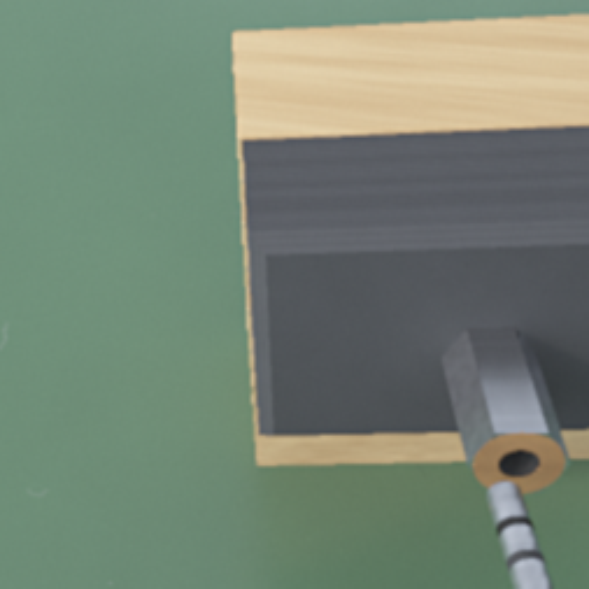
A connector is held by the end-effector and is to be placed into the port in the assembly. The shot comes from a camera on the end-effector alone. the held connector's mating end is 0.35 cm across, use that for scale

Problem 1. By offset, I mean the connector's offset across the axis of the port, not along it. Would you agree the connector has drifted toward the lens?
Yes
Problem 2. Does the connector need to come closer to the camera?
No.
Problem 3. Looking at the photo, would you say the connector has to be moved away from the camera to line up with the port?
Yes
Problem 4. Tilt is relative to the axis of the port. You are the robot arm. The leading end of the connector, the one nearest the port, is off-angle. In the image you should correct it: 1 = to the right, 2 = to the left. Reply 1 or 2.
1
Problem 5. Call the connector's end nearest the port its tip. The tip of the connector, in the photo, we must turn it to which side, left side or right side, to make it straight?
right
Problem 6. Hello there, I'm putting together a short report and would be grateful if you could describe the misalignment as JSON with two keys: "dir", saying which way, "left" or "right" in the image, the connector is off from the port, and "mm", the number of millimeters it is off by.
{"dir": "left", "mm": 2.3}
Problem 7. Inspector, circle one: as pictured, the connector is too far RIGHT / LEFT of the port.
Left
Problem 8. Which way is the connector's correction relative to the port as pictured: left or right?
Right
